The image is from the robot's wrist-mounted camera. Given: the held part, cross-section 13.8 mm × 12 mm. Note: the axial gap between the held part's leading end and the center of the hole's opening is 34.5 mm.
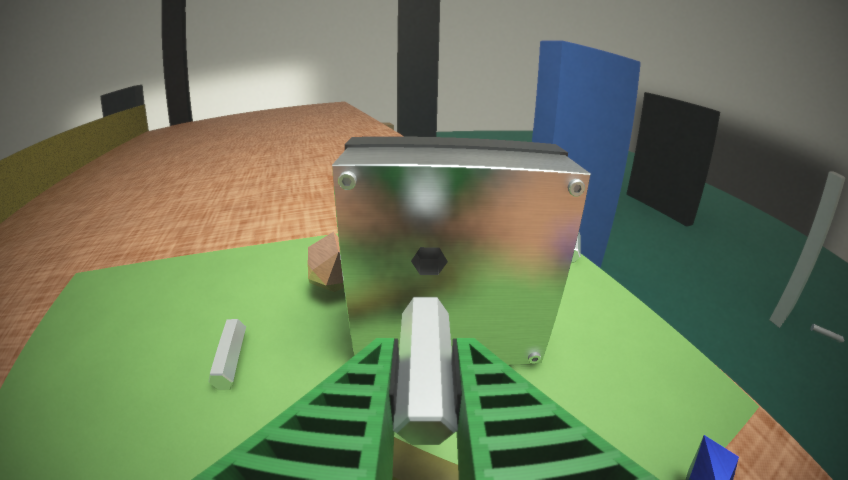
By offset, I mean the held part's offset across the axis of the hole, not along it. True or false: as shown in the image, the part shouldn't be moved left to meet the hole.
True
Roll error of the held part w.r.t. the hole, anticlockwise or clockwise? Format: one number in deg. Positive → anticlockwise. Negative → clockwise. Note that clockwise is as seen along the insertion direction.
+1
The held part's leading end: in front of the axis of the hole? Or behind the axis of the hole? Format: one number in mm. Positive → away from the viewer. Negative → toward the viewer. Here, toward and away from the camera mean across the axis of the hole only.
-3.2
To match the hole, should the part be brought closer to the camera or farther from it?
Farther
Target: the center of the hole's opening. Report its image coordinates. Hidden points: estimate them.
[429, 261]
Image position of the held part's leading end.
[425, 312]
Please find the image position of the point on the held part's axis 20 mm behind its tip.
[425, 361]
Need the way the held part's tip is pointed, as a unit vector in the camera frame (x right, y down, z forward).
[0.00, -0.47, 0.88]
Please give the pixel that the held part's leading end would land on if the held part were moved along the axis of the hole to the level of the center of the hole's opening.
[425, 254]
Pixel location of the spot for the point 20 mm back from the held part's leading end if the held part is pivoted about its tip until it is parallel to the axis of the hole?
[425, 361]
